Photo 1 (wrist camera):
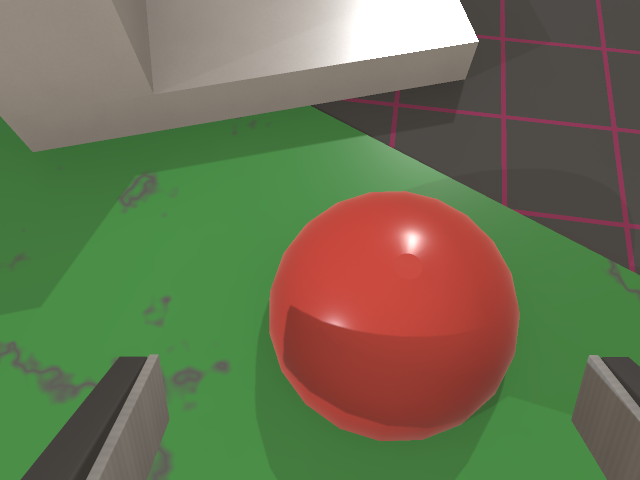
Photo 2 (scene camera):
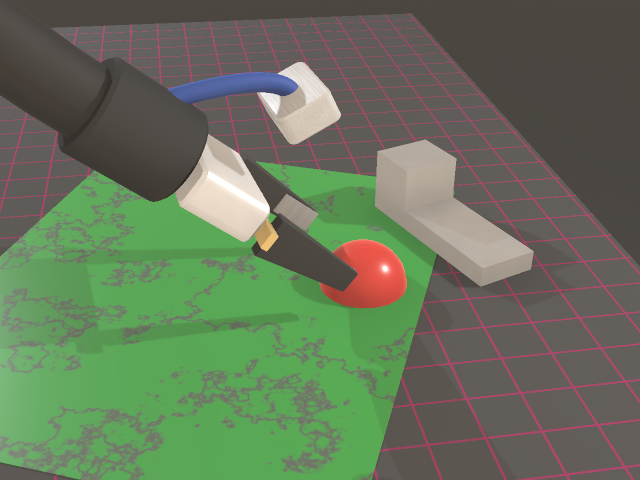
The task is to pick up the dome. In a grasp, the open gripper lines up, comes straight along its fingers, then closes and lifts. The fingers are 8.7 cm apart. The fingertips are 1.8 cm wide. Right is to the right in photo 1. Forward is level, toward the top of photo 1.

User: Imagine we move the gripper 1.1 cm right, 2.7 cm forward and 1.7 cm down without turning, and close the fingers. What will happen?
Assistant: It's held firmly, and lifts cleanly.

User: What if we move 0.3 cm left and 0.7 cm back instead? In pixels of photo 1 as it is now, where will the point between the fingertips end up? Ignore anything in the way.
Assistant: (358, 420)

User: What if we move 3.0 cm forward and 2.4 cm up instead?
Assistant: (375, 205)

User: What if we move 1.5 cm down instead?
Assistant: (365, 397)
